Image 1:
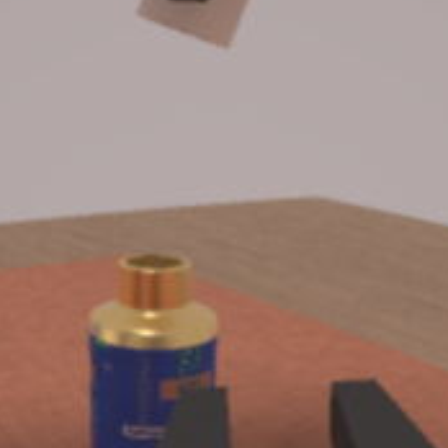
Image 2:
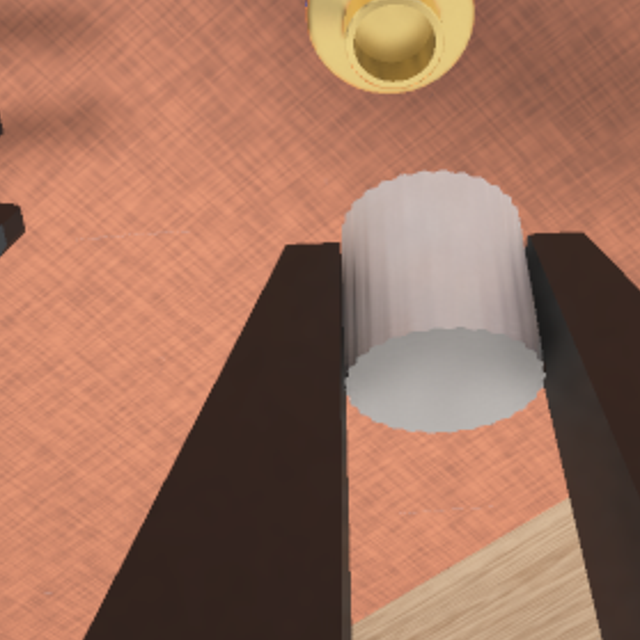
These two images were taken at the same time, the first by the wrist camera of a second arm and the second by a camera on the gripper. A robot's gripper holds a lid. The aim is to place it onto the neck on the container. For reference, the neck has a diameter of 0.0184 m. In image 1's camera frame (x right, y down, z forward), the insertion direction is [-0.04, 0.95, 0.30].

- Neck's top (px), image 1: (154, 261)
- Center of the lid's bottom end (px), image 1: (182, 31)
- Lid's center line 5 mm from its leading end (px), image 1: (189, 12)
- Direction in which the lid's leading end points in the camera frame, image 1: [-0.36, 0.88, 0.30]
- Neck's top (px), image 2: (394, 43)
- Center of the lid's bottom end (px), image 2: (430, 230)
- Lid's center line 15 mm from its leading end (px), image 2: (438, 322)
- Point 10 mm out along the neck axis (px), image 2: (397, 64)
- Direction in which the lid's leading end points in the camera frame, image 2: [-0.02, -0.73, 0.68]
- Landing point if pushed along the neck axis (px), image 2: (403, 68)
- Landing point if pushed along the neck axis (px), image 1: (174, 261)
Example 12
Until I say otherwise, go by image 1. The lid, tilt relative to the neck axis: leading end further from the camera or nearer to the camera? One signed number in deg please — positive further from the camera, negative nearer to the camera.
2
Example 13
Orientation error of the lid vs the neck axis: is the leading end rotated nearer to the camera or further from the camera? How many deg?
2° further
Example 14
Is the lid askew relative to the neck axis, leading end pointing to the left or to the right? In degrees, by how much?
19° left
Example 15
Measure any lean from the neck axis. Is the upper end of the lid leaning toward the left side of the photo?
No
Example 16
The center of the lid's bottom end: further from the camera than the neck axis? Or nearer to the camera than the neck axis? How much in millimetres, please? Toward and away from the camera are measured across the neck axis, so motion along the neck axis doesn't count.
1.2 mm further
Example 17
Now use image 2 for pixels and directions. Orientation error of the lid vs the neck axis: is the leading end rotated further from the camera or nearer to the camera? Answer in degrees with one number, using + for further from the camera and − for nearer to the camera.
-19
